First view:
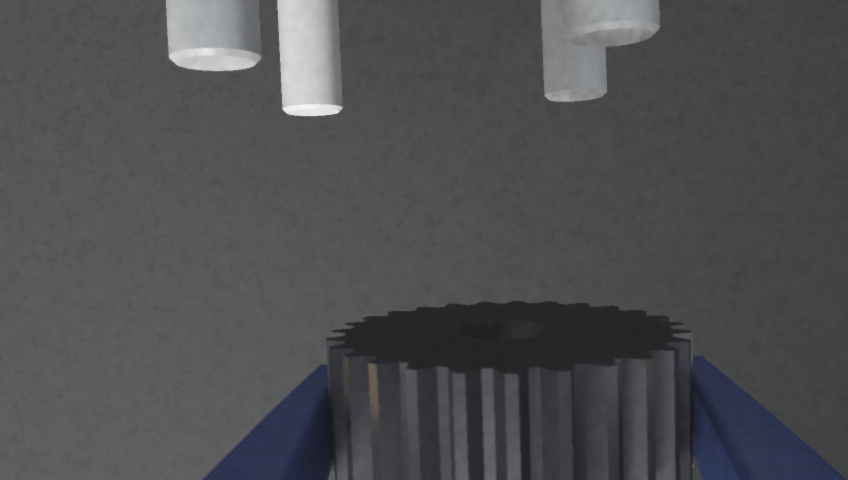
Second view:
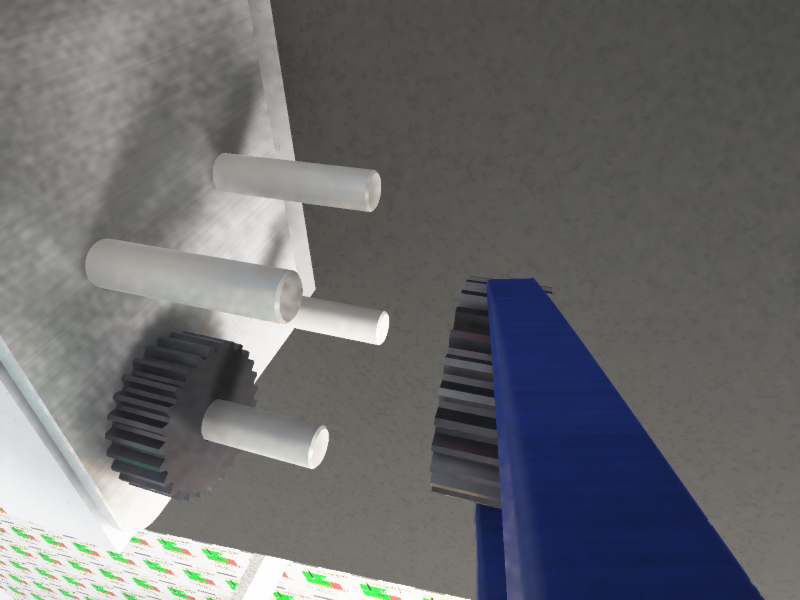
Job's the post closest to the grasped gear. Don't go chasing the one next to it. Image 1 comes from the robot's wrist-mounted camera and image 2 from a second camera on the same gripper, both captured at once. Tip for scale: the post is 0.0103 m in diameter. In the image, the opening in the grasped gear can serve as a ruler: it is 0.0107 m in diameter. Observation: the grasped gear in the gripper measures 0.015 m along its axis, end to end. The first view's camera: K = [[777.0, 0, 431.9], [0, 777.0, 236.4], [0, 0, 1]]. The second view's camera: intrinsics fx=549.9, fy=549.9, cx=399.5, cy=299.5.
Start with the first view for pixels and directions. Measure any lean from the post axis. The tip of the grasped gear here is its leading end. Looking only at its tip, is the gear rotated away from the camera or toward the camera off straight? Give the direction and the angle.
Toward the camera, 2°
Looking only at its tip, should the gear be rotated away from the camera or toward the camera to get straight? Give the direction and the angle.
Away from the camera, 2°
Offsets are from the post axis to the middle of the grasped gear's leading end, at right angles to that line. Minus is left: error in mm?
-13 mm
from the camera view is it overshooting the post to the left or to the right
to the left
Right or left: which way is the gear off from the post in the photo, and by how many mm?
Left, 13 mm
